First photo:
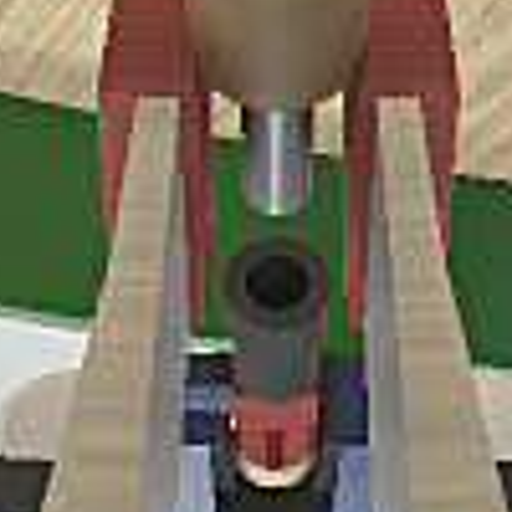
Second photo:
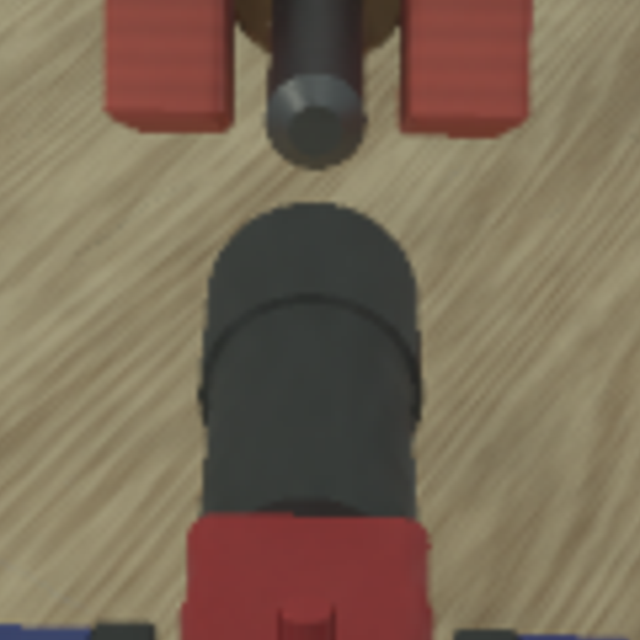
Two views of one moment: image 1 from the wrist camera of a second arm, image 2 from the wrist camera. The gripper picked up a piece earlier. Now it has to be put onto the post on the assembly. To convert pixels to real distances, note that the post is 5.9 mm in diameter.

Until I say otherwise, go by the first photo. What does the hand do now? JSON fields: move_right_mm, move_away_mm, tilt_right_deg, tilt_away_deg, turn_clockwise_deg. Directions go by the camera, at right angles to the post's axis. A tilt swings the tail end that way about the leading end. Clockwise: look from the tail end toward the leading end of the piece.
{"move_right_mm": 0.0, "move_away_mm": 0.0, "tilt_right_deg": 0, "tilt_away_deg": 0, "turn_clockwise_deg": 0}
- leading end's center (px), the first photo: (277, 282)
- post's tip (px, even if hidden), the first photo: (277, 191)
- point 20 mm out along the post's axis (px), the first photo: (277, 271)
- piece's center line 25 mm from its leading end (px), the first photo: (276, 356)
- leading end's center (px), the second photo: (312, 297)
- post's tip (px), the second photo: (315, 130)
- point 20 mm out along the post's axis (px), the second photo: (313, 270)
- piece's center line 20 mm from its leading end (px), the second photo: (309, 479)
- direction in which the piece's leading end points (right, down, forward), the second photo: [0.02, -0.50, 0.87]
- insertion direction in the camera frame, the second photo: [0.02, -0.50, 0.87]
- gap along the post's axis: 23 mm
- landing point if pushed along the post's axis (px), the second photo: (315, 130)
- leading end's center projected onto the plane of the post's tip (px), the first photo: (277, 191)
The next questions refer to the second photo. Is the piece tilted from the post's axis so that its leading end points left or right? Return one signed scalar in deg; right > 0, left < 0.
0
